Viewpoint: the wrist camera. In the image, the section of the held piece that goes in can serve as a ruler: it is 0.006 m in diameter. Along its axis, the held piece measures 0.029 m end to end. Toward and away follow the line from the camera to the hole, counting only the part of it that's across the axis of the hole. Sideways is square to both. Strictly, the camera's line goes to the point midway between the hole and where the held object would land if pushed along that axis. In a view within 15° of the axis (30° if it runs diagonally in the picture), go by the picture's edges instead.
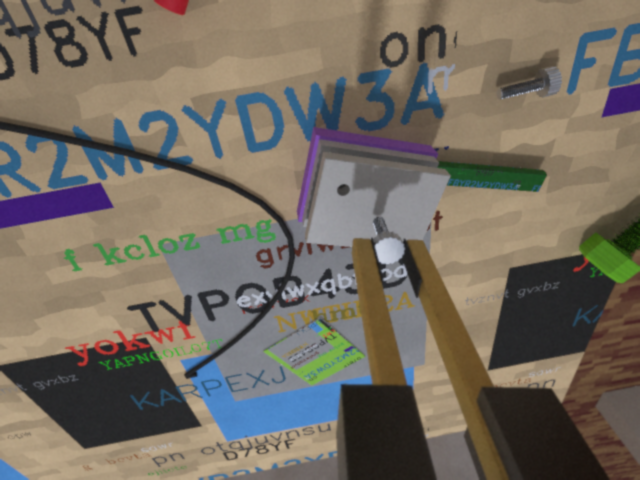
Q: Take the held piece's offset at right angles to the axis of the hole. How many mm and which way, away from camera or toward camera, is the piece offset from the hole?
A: 22.8 mm away from the camera.
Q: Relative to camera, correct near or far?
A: Near
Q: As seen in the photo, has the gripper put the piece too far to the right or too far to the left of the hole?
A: It has put it too far to the right.
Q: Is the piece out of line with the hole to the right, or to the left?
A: right
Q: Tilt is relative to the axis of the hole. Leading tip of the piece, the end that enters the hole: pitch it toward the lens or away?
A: Toward the lens
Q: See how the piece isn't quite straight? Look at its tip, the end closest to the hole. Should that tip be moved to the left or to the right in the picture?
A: Left
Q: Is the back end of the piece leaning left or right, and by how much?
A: Left, 3°
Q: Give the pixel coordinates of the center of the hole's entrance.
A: (343, 190)
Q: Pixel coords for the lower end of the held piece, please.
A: (378, 221)
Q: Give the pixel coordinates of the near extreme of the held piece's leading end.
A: (376, 216)
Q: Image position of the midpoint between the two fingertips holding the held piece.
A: (387, 246)
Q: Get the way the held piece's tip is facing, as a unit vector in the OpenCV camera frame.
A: [-0.03, -0.52, 0.85]
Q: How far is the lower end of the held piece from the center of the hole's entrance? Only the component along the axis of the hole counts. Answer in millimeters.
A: 4.4 mm
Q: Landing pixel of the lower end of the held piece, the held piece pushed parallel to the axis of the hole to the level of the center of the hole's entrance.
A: (376, 216)
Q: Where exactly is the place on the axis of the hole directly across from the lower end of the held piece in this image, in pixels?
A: (345, 194)
